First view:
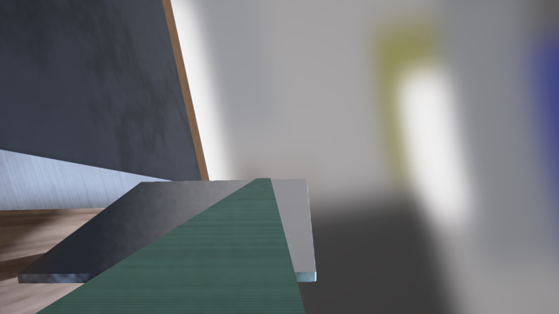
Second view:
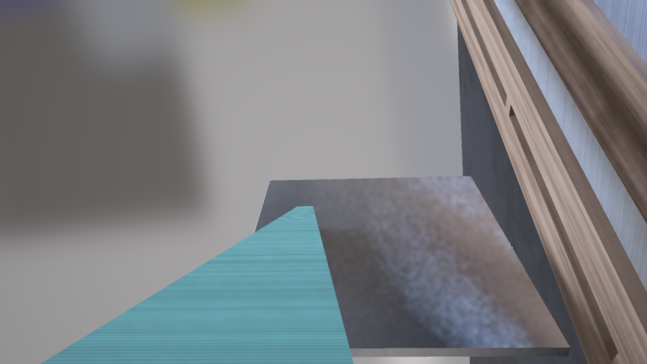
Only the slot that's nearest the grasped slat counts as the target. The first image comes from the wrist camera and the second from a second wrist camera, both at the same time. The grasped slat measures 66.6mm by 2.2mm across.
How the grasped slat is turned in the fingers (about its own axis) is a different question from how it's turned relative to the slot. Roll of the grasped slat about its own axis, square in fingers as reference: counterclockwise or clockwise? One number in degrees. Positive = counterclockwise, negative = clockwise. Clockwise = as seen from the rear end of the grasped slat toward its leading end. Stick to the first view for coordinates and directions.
-7
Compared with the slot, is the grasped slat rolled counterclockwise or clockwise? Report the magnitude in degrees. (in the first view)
counterclockwise, 20°
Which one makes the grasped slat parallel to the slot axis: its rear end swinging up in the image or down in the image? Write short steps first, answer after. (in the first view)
Leading end at (96, 218)
50 mm back along its center line: (266, 215)
If it were straight, that would be at (264, 191)
The difference has a component of 24.7 px down in the image
At about 3.48 px/mm, that's 24.7 / 3.48 = 7.1 mm
Its rear end leans asin(7.1 / 50) = 8° that way, so its leading end points up in the image
Final answer: up
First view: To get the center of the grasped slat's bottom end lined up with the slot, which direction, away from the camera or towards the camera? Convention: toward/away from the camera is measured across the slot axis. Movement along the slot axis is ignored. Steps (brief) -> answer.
The first view: leading end at (96, 218), slot at (74, 254)
The second view: leading end at (507, 241), slot at (550, 205)
Let g be the gap along the axis, d the offset away from the first view's camera, and s the offset downward in the first view
s ≈ -9.5 mm
In the first view it looks 6.4 mm out along the axis: 0.86 g + 0.51 d + 0.02 s = 6.4
In the second view it looks 7.7 mm across the axis (down is positive): -0.8 d - 0.6 s = 7.7
Solving: g = 9.1 mm, d = -2.5 mm
Final answer: away
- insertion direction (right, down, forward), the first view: [-0.99, 0.16, 0.03]
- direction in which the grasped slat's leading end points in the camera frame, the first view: [-1.00, 0.02, 0.05]
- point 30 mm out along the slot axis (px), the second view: (417, 219)
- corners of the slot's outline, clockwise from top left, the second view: (510, 103), (618, 352), (611, 361), (508, 116)
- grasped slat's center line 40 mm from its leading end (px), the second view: (342, 244)
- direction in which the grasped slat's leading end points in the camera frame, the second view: [1.00, -0.02, -0.05]
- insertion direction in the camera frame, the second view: [0.98, -0.12, -0.15]
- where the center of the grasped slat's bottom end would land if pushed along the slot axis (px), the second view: (546, 238)
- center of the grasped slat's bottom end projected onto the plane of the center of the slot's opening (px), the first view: (66, 223)
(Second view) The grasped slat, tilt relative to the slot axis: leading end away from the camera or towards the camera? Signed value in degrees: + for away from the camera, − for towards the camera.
7
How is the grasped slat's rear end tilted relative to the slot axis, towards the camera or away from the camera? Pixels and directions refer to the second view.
towards
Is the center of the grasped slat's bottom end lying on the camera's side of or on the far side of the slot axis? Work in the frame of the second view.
far side
